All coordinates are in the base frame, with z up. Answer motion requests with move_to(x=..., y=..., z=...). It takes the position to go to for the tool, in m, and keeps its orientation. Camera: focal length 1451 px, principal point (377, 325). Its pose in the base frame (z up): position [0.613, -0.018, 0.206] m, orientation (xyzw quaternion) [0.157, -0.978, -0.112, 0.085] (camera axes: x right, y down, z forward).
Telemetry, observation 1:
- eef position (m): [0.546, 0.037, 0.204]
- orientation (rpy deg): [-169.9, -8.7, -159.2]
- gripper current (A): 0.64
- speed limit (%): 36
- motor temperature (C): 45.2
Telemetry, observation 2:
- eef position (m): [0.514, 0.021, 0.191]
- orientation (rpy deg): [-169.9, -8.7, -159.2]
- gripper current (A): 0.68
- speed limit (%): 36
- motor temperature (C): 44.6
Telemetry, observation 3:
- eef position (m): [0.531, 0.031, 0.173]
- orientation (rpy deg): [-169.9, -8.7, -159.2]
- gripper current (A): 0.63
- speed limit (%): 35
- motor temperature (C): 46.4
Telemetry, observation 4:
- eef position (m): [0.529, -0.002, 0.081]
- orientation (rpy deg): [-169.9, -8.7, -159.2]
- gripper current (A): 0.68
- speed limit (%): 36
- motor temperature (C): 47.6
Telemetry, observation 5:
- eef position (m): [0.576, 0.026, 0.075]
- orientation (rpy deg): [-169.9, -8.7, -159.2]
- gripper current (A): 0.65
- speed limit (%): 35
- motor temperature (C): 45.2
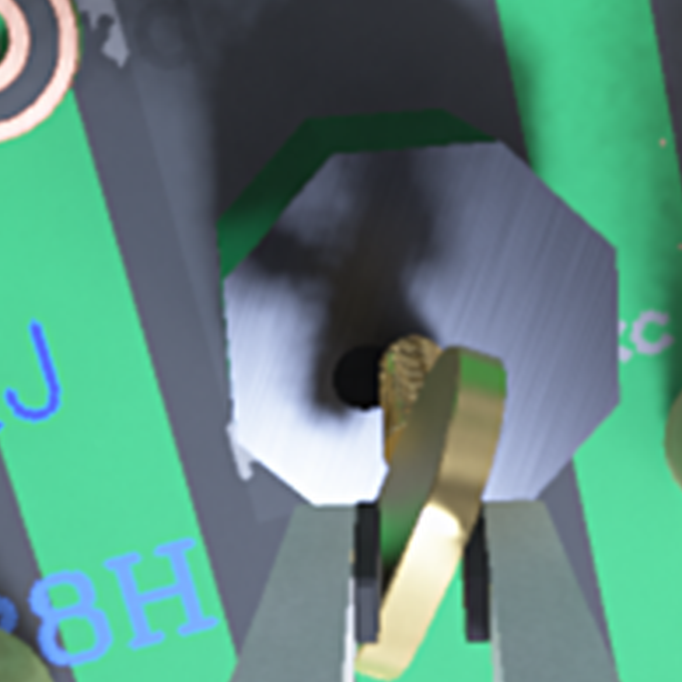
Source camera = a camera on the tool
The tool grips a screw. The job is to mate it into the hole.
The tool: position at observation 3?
[0.531, 0.031, 0.173]
